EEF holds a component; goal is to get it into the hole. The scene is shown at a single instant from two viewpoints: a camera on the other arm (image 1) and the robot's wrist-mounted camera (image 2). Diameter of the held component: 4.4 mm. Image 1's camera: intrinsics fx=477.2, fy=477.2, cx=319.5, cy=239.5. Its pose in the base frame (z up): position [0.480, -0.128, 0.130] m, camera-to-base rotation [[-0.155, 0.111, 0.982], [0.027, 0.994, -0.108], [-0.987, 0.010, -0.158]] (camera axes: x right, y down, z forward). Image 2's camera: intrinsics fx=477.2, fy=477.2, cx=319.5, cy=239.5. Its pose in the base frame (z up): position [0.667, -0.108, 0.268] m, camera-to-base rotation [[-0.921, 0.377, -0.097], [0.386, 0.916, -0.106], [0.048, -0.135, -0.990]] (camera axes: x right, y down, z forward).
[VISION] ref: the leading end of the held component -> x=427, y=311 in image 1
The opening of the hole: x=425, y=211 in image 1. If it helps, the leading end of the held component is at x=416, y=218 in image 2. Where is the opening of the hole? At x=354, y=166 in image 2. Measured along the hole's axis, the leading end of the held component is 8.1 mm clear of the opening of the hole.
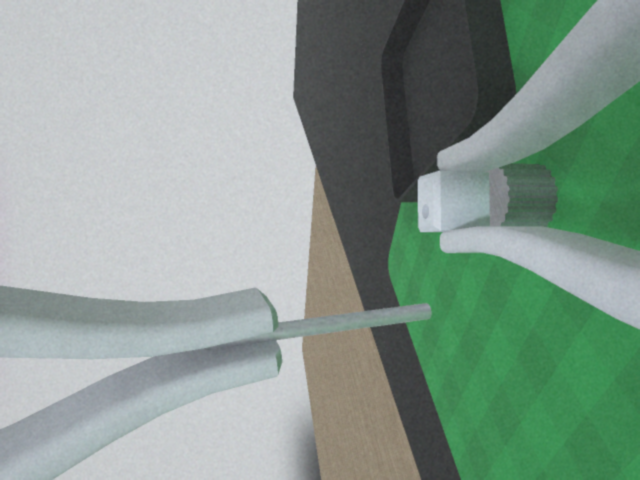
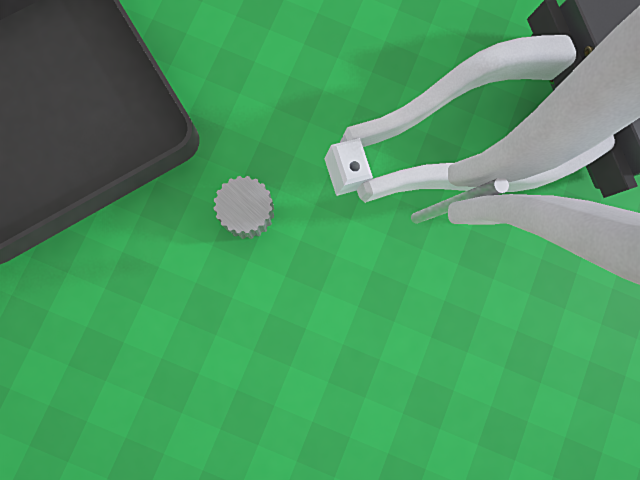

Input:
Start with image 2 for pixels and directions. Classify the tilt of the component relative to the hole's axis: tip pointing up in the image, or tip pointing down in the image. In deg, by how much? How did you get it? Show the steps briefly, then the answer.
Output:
Tip at x=416, y=218
50 mm back along its center line: x=480, y=193
If it were straight, that would be at x=474, y=182
The difference has a component of 9.7 px down in the image
At about 3.18 px/mm, that's 9.7 / 3.18 = 3.1 mm
Its back end leans asin(3.1 / 50) = 4° that way, so its tip points up in the image
=> 4° up
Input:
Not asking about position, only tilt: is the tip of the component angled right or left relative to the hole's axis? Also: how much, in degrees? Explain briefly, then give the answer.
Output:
Tip at x=416, y=218
50 mm back along its center line: x=480, y=193
If it were straight, that would be at x=474, y=182
The difference has a component of 6.1 px right
At about 3.08 px/mm, that's 6.1 / 3.08 = 2.0 mm
Its back end leans asin(2.0 / 50) = 2° that way, so its tip points left
=> 2° left
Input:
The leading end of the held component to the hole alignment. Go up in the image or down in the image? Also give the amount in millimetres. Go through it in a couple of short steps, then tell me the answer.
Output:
Tip at x=416, y=218, hole at x=354, y=166
Gap along the axis ≈ 8.1 mm
Pushed straight in, it lands at x=409, y=222
Its miss has a component of 53.5 px down in the image
Scale that way ≈ 2.29 px/mm
Offset = 53.5 / 2.29 = 23.4 mm
=> 23.4 mm up
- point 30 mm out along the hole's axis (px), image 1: x=335, y=210
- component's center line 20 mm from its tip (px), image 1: x=361, y=319
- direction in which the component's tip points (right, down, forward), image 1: [0.95, -0.08, 0.29]
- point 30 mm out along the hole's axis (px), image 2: x=373, y=139
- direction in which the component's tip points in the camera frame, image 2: [-0.20, 0.11, 0.97]
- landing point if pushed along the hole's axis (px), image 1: x=452, y=309
